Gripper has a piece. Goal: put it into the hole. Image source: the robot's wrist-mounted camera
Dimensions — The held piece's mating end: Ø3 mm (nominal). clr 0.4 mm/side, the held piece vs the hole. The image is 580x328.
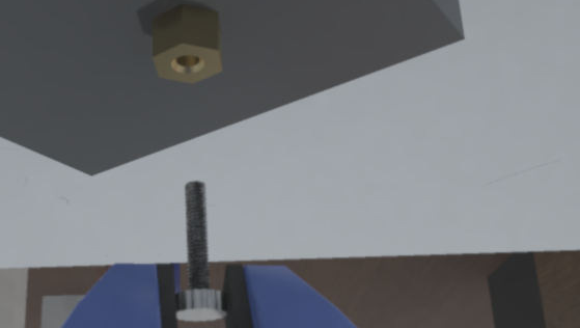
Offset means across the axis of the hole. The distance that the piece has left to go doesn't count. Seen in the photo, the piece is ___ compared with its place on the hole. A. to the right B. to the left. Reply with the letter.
A
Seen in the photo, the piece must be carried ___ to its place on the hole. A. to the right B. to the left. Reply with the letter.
B
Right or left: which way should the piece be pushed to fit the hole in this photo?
It should be pushed to the left.
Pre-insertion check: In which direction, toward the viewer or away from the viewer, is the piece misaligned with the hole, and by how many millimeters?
Toward the viewer, 5.4 mm
